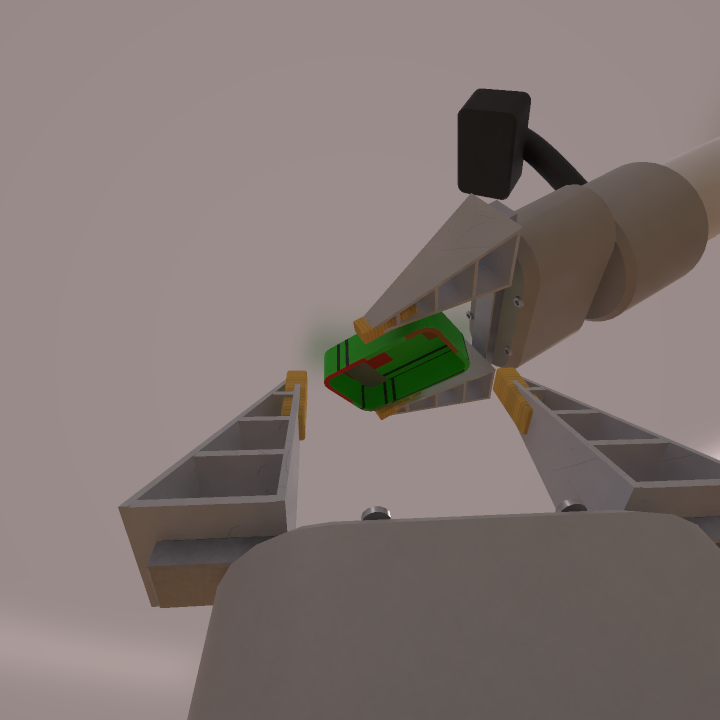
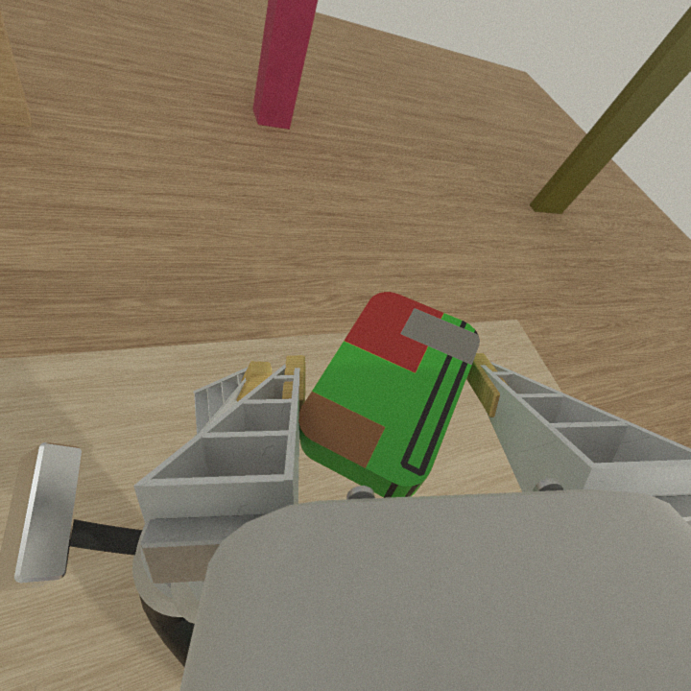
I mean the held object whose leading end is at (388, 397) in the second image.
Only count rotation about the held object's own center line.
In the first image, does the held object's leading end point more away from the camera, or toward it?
toward
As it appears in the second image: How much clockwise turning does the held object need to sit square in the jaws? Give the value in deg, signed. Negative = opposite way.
-30
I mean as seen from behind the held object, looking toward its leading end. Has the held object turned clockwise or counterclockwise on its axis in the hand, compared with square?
clockwise
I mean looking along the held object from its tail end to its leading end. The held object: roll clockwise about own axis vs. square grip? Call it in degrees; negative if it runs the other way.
30
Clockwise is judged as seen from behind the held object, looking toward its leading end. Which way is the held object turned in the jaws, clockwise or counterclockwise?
clockwise
